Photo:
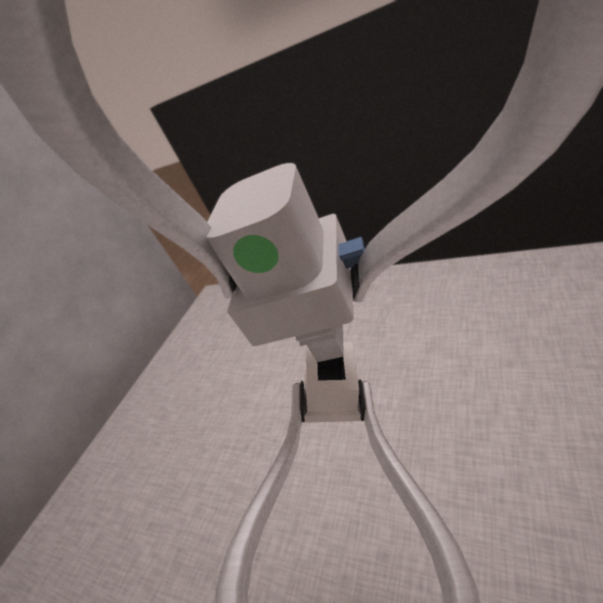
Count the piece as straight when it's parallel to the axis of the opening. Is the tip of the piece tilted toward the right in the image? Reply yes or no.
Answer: yes
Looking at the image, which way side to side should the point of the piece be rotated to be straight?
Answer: Left
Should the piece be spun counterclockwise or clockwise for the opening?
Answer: Counterclockwise
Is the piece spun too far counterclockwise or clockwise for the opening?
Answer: Clockwise
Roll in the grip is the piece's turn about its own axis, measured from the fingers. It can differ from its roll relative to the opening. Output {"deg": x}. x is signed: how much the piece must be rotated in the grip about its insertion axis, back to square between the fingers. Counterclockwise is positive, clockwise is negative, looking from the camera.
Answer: {"deg": 4}
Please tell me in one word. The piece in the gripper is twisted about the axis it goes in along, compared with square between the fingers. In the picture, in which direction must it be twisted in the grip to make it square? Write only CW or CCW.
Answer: CCW
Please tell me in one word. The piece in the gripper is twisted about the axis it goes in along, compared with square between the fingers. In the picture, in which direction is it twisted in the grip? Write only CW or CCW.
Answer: CW
